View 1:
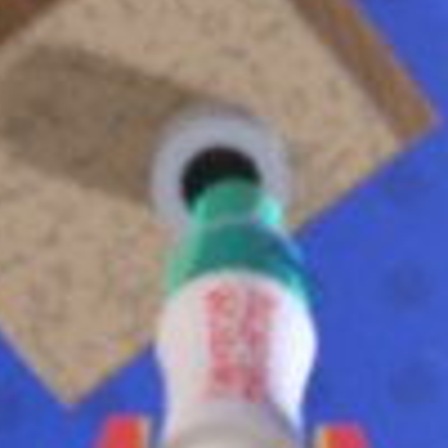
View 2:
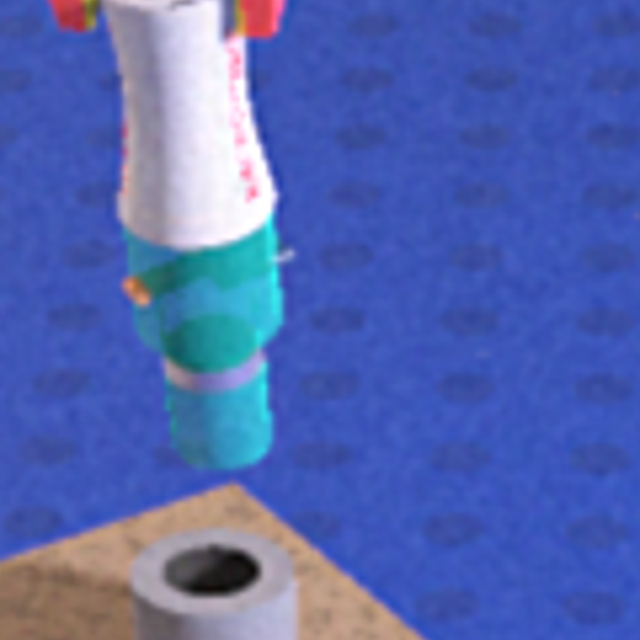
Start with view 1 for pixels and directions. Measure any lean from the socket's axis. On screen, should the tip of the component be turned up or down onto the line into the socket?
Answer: down
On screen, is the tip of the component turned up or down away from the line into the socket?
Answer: up
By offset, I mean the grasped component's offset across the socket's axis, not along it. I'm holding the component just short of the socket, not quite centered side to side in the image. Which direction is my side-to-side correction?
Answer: Leftward.
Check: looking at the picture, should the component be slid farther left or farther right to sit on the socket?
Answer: Farther left
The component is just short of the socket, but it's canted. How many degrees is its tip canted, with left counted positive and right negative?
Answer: -2°
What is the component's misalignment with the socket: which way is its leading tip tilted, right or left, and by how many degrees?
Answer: Right, 2 degrees
